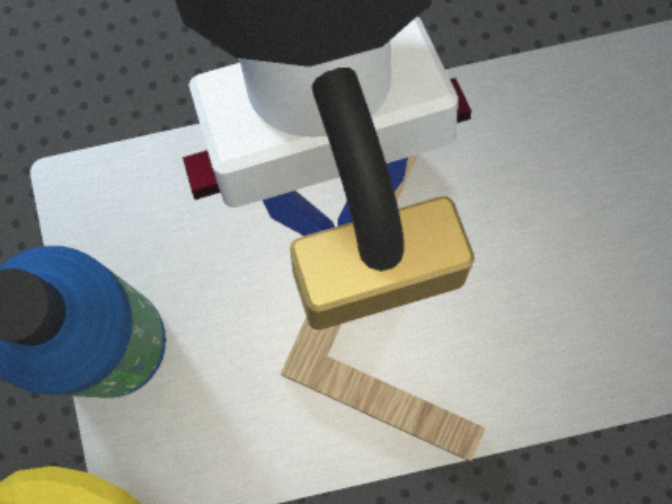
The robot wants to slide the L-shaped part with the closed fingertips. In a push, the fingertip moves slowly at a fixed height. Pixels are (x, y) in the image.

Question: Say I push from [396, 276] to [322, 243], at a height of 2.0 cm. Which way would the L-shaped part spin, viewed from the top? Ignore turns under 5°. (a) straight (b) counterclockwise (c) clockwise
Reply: b
